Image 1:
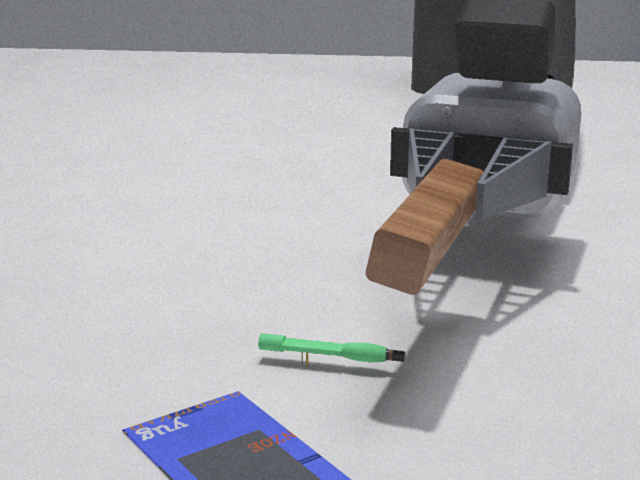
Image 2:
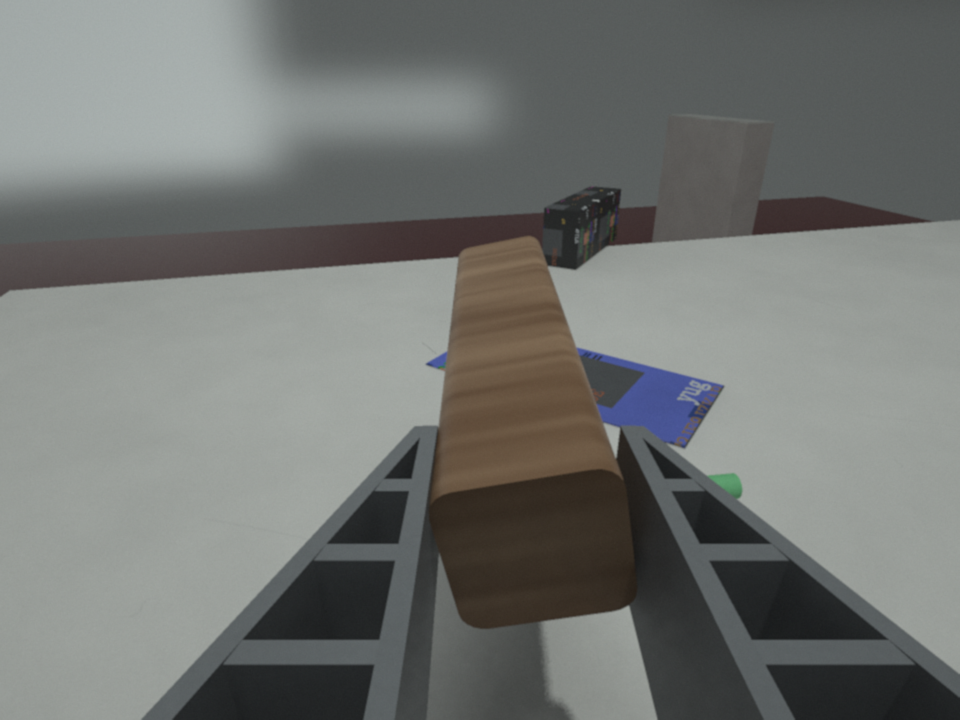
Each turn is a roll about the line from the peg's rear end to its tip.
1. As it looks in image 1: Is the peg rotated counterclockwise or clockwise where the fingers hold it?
Clockwise
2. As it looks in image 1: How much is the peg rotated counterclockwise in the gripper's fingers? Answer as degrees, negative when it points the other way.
-11
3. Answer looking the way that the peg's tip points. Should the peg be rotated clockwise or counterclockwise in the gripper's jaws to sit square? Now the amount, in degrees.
Clockwise, 11 degrees
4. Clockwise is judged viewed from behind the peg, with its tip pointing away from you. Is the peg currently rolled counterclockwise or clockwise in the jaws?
Counterclockwise
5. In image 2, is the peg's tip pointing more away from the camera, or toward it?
Away
